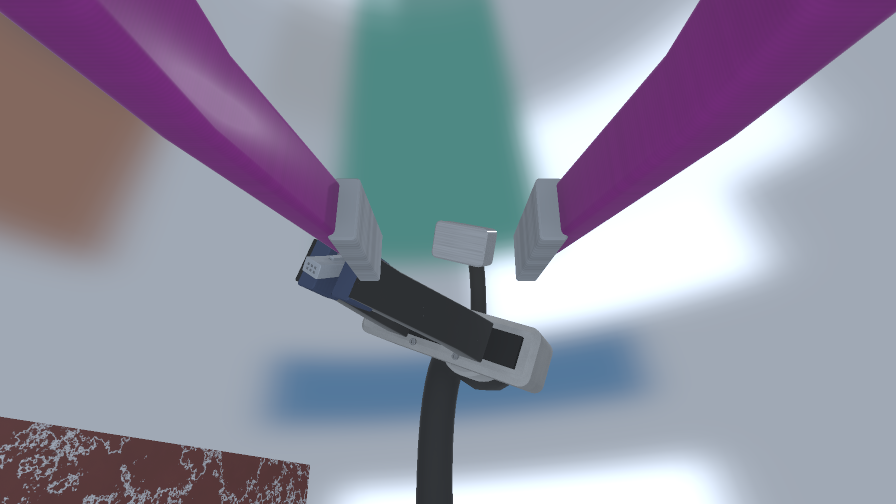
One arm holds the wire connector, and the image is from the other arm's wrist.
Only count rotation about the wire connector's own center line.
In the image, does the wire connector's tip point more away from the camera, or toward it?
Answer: toward
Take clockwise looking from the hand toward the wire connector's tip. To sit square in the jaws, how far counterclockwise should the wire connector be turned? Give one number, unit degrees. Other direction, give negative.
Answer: -14
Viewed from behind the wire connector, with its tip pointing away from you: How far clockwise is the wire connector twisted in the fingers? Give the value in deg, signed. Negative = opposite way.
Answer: -14
